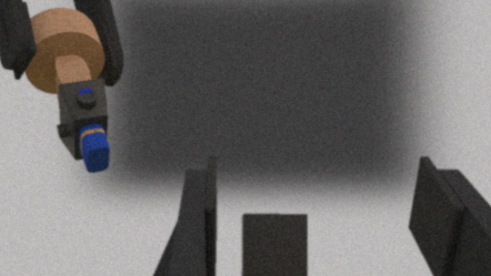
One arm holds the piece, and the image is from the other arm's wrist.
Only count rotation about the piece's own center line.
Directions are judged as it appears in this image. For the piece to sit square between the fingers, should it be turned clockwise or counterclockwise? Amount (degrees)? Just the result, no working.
24° clockwise
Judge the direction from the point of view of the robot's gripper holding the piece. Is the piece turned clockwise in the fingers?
Yes
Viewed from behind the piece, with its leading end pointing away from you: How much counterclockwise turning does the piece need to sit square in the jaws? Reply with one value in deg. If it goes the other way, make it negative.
24
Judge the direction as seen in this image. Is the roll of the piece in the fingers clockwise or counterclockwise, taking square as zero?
Counterclockwise
